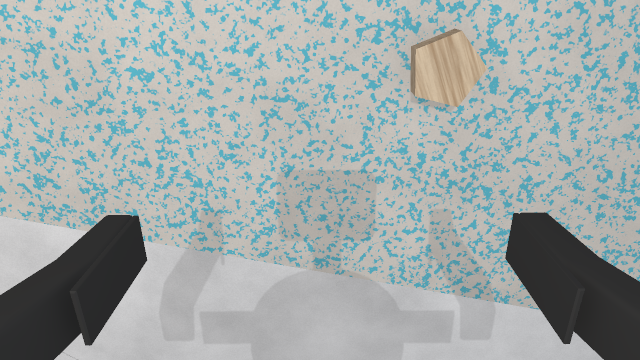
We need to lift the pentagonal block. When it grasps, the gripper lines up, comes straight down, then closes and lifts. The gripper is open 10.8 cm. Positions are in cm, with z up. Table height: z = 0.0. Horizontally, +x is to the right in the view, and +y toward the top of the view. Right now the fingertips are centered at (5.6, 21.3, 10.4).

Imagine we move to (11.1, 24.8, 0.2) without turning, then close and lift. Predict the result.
It's held firmly, and lifts cleanly.
